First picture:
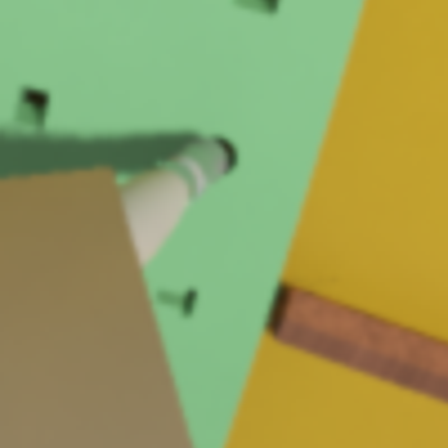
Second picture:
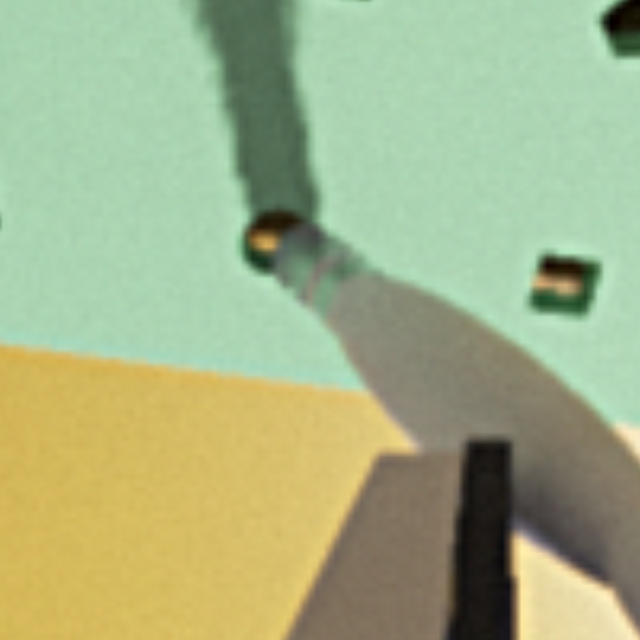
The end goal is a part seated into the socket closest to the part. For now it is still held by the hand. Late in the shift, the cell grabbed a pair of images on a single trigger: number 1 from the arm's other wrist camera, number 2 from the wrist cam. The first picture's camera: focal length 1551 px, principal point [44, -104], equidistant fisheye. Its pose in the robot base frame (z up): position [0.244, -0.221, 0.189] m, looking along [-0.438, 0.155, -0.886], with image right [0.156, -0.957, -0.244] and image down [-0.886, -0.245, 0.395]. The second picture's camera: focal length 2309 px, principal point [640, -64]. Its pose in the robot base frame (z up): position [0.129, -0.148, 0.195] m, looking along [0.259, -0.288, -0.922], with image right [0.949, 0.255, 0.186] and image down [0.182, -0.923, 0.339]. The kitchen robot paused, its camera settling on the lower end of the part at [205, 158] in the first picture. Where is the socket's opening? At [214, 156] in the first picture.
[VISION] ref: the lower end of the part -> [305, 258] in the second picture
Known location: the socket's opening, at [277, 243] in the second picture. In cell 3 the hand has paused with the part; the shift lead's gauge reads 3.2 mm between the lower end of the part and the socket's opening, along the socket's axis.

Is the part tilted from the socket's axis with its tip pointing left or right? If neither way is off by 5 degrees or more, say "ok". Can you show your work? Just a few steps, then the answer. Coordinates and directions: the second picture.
Tip at [305, 258]
30 mm back along its center line: [470, 399]
If it were straight, that would be at [333, 507]
The difference has a component of 147.4 px right
At about 17.88 px/mm, that's 147.4 / 17.88 = 8.2 mm
Its back end leans asin(8.2 / 30) = 16° that way, so its tip points left
Final answer: left

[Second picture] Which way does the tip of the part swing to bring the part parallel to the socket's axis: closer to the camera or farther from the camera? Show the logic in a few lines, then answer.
Tip at [305, 258]
30 mm back along its center line: [470, 399]
If it were straight, that would be at [333, 507]
The difference has a component of 74.0 px closer to the camera
At about 15.26 px/mm, that's 74.0 / 15.26 = 4.8 mm
Its back end leans asin(4.8 / 30) = 9° that way, so its tip points farther from the camera
Final answer: closer
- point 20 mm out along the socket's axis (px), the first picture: [182, 266]
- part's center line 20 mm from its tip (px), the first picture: [135, 217]
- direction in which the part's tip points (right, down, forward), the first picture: [0.42, -0.13, 0.90]
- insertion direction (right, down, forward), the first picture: [0.24, -0.39, 0.89]
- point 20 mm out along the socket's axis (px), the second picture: [291, 393]
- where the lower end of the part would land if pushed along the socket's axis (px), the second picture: [302, 236]
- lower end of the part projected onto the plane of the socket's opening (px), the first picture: [210, 142]
